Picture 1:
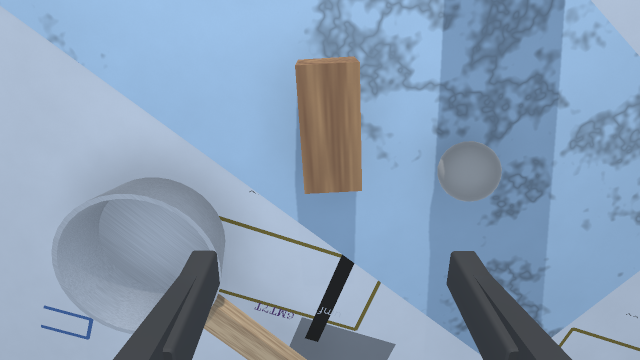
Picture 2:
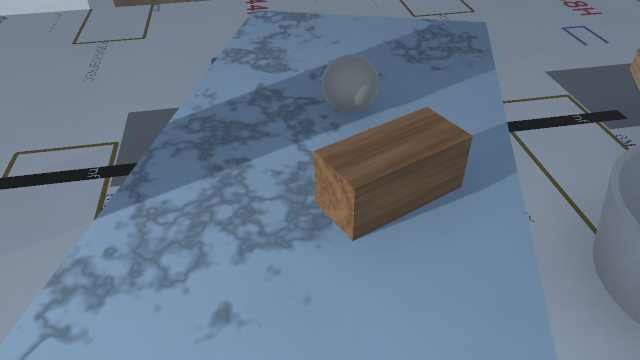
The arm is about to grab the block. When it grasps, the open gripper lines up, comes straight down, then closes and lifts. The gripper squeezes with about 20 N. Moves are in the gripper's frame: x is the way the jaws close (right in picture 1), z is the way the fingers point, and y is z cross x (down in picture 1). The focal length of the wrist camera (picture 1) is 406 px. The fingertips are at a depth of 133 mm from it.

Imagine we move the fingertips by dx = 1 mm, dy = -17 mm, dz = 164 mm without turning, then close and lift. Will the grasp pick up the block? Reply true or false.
true
